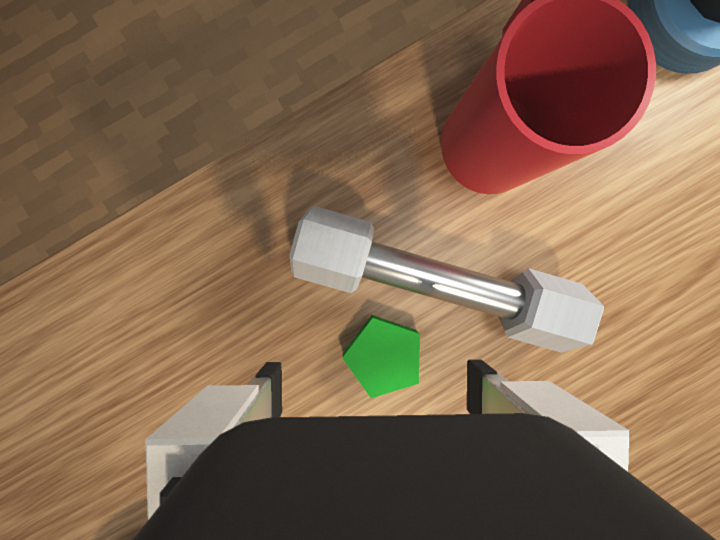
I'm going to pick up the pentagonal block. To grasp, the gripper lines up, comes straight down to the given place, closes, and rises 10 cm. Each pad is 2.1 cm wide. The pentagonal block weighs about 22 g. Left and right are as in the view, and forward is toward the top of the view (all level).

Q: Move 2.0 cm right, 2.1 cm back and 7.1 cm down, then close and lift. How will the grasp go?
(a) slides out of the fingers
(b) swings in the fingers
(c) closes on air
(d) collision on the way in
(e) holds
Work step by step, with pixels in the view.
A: Open fingertips: (334, 373) and (454, 371)
Their height above the table: 0.3 cm
Way in: clear.
The fingers overlap it by 0.9 cm from their tips.
Width at the pads: 4.8 cm
Once gripped, the pads press on it about 20° from head-on.
Weight: about 22 g
Center of mass: (384, 355), 1.2 cm horizontally from the middle of where it's gripped
The pads can hold that.
Answer: e

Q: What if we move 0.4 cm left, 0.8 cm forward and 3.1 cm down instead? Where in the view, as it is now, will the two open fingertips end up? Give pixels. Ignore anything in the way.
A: (288, 349) and (439, 347)

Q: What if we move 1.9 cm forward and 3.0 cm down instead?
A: (295, 329) and (445, 328)

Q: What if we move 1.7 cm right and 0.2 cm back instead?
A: (320, 392) and (503, 389)

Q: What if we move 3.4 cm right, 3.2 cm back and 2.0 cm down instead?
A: (355, 430) and (513, 427)
